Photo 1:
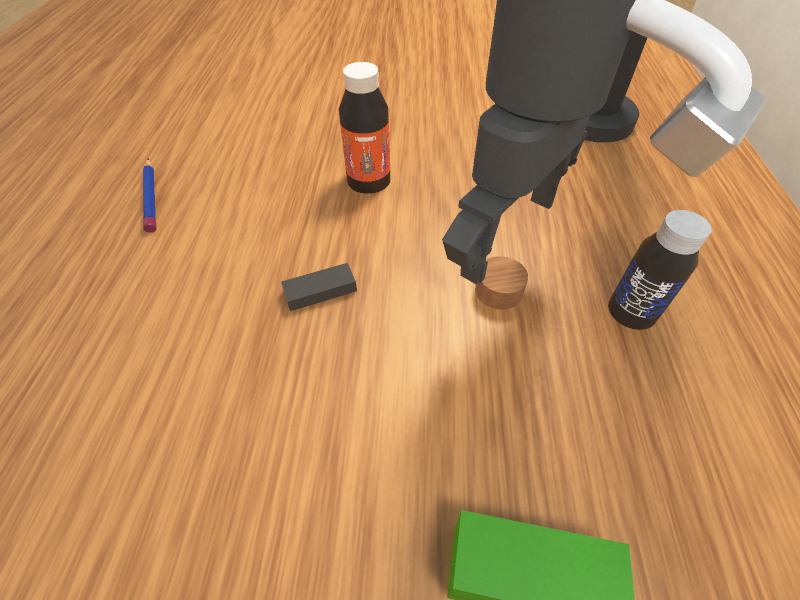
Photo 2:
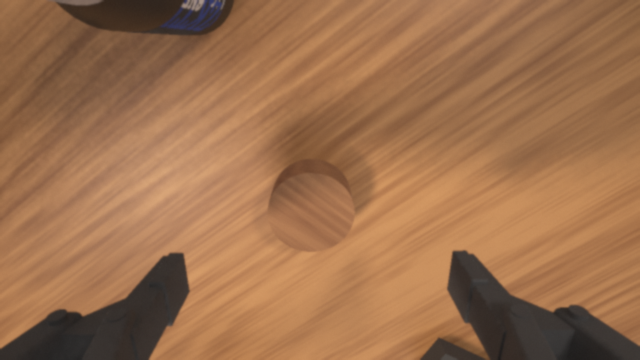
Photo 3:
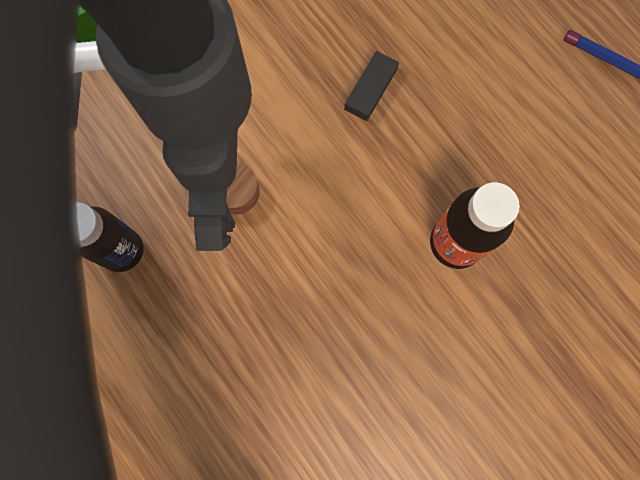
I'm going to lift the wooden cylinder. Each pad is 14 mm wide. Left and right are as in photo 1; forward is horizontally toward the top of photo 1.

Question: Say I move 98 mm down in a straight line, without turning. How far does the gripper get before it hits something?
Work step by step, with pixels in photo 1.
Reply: Path of the gripper's tip: [509, 237] to [489, 316]
Height above the table: 64 mm to -35 mm
After 64 mm, a finger hits the table at [453, 325].
Answer: About 64 mm
